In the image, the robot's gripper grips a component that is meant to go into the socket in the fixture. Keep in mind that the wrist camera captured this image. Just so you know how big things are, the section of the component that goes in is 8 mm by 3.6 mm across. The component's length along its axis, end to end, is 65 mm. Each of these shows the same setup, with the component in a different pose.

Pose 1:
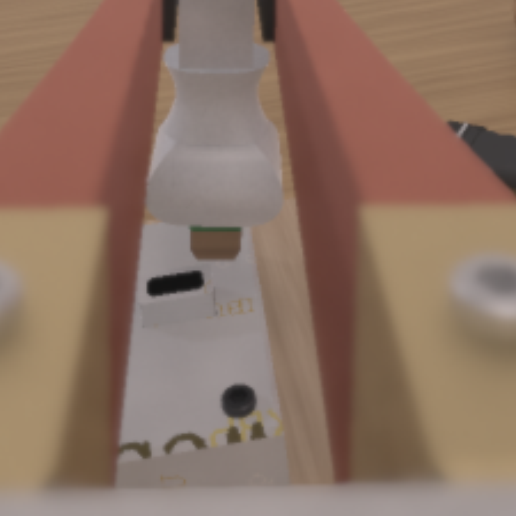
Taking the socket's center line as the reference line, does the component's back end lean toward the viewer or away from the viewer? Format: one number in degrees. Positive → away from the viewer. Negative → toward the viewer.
+4.7
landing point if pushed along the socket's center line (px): [218, 278]

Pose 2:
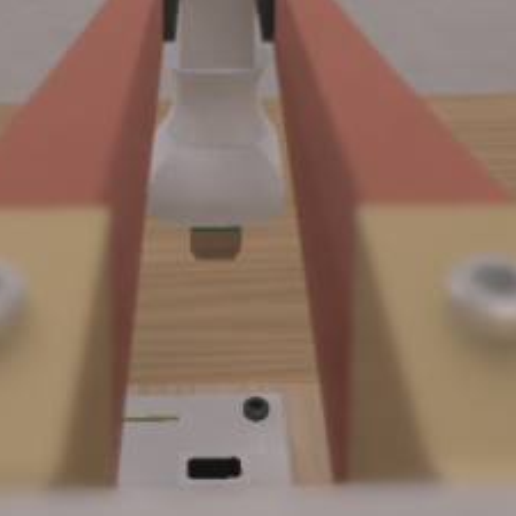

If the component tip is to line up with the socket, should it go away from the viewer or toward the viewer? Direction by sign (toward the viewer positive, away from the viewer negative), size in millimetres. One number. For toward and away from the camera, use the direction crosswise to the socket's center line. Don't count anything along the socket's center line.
0.0

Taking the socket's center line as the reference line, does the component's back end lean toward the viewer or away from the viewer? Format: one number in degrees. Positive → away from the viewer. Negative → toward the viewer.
0.0
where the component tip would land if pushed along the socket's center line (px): [214, 467]
